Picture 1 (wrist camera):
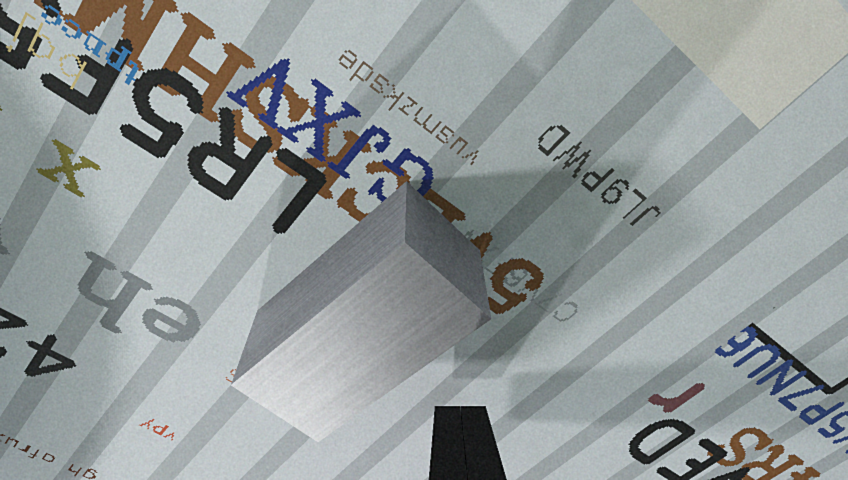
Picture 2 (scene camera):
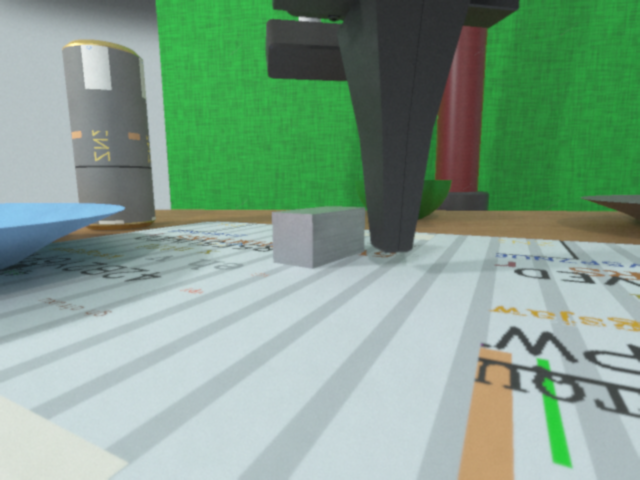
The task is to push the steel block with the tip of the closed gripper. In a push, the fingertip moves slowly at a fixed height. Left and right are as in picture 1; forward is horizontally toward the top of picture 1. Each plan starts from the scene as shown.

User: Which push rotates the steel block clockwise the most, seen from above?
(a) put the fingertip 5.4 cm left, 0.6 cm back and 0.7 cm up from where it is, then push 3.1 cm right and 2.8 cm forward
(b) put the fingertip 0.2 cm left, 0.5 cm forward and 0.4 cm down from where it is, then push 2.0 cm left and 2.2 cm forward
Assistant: (b)

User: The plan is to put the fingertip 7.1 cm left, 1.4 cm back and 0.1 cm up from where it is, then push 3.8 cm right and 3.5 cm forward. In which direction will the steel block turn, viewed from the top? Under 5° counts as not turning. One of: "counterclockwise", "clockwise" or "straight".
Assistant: straight

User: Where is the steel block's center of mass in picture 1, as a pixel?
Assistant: (361, 314)

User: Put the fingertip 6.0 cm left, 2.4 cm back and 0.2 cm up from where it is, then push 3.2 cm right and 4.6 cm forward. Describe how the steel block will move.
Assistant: It slides along with almost no turn.

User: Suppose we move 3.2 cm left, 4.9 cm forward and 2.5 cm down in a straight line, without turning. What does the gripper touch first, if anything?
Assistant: The steel block

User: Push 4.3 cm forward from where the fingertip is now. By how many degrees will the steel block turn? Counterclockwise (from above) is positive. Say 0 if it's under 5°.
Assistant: 25

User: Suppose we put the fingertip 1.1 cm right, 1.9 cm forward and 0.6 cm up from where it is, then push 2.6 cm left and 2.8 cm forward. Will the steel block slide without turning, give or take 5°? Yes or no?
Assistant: No

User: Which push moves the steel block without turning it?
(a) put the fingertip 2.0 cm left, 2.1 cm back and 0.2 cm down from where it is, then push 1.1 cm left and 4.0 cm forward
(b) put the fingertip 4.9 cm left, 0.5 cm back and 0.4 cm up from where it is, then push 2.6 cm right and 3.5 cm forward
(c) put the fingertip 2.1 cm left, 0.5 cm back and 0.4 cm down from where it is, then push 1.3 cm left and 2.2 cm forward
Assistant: (b)

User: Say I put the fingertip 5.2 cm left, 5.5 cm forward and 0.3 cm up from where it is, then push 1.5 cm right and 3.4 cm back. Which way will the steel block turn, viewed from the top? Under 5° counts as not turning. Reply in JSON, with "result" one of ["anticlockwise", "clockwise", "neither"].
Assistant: {"result": "anticlockwise"}

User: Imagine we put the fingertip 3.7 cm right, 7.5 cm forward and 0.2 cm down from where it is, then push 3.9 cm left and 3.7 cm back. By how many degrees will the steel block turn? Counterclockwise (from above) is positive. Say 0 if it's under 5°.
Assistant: -19

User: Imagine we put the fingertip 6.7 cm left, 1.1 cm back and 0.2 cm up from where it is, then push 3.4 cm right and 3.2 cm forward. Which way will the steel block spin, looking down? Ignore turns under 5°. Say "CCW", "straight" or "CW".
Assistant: straight

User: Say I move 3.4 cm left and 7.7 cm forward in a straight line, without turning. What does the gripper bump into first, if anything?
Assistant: The steel block

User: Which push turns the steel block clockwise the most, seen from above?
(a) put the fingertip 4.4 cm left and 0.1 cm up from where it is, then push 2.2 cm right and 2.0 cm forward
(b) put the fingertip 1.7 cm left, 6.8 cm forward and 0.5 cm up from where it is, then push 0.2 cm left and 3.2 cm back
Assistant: (b)
